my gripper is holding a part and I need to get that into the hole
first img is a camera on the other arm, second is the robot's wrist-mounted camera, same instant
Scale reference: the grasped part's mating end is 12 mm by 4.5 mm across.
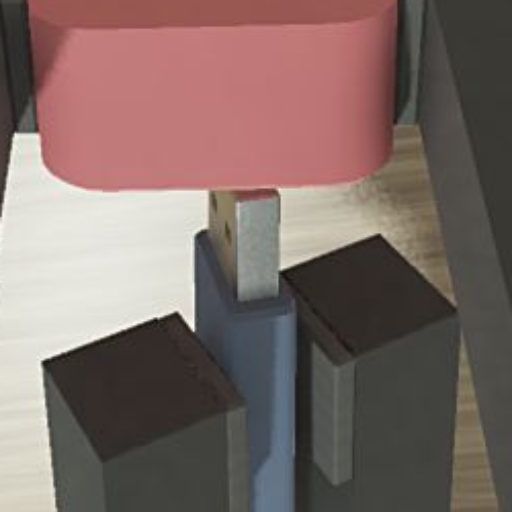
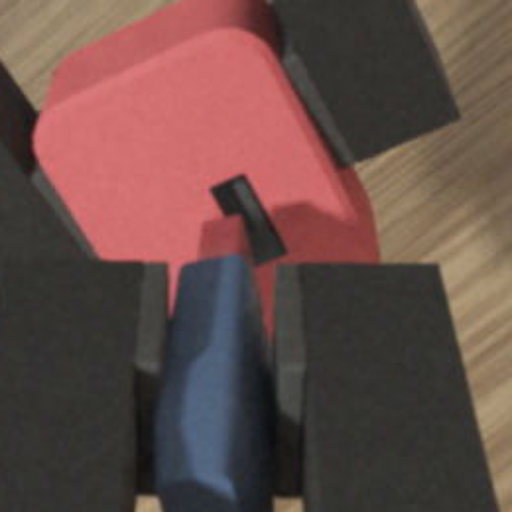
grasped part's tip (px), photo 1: (242, 165)
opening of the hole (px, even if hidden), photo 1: (250, 54)
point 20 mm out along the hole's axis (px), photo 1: (253, 223)
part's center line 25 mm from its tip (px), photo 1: (243, 368)
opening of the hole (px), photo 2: (249, 221)
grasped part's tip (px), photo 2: (233, 264)
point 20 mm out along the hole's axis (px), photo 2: (249, 314)
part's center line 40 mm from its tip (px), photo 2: (214, 493)
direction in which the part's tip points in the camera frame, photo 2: [0.07, -0.50, 0.87]
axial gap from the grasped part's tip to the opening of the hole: 11.6 mm
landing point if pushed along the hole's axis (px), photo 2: (234, 213)
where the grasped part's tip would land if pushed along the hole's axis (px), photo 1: (240, 64)

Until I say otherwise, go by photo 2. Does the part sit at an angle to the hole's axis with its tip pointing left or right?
right

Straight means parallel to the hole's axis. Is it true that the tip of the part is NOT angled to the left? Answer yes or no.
yes

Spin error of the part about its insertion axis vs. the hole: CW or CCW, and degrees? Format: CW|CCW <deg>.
CW 13

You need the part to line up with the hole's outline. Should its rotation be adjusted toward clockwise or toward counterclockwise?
It should be adjusted toward counterclockwise.

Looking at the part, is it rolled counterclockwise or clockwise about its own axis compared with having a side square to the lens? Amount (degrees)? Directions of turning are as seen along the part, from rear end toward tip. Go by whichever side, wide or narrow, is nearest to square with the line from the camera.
counterclockwise, 18 deg

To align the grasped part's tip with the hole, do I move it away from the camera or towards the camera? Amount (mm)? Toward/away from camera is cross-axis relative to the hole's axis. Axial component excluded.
away, 1.1 mm

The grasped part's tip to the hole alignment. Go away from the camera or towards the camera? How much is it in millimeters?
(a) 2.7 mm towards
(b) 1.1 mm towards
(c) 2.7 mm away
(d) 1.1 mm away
d

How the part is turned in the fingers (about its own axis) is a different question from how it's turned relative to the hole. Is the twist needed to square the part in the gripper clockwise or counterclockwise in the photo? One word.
clockwise

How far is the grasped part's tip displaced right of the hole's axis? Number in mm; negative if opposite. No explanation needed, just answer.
-1.7

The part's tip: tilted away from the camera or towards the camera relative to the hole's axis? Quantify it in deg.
away, 2 deg

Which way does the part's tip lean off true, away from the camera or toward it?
Away
